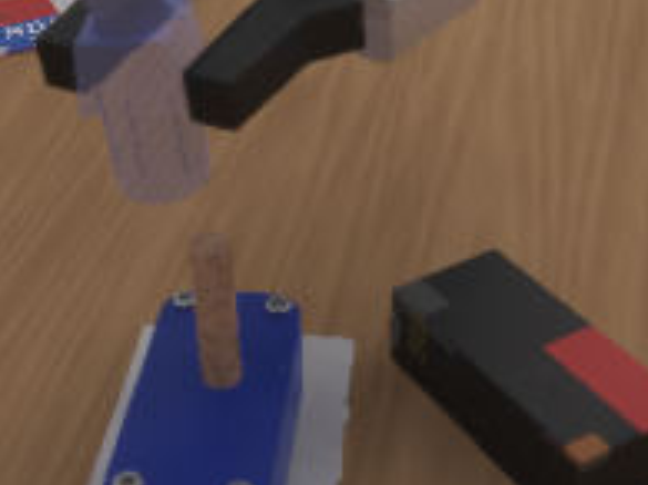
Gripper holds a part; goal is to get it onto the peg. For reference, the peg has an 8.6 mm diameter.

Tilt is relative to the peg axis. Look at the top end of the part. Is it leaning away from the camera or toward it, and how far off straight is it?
Toward the camera, 5 degrees
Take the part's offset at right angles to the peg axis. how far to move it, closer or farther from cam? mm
closer, 9.0 mm
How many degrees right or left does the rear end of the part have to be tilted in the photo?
4° right.
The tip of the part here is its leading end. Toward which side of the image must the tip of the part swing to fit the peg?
Left
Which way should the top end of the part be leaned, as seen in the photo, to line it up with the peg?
Right
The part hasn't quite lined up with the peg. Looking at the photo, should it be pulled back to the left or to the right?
It should be pulled back to the right.
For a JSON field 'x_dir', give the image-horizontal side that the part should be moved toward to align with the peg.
right
